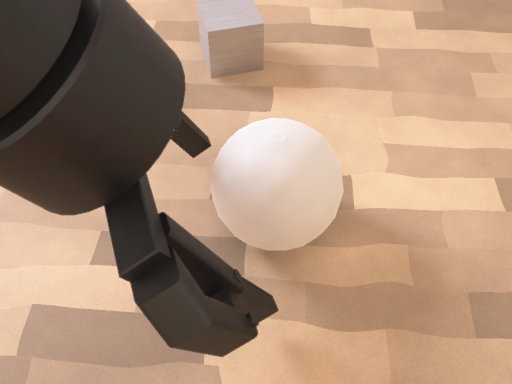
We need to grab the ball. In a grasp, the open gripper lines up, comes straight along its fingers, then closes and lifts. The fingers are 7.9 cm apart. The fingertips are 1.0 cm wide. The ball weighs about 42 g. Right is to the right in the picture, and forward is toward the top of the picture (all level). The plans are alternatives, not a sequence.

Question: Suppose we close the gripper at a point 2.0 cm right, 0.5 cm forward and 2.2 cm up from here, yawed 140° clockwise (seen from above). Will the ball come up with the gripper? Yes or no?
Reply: Yes

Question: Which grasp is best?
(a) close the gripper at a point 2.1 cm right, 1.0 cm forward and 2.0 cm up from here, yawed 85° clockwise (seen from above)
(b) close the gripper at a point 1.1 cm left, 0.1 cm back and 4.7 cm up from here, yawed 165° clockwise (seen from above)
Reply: (a)

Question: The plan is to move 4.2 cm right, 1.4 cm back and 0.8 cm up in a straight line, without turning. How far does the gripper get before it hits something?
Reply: About 2.5 cm
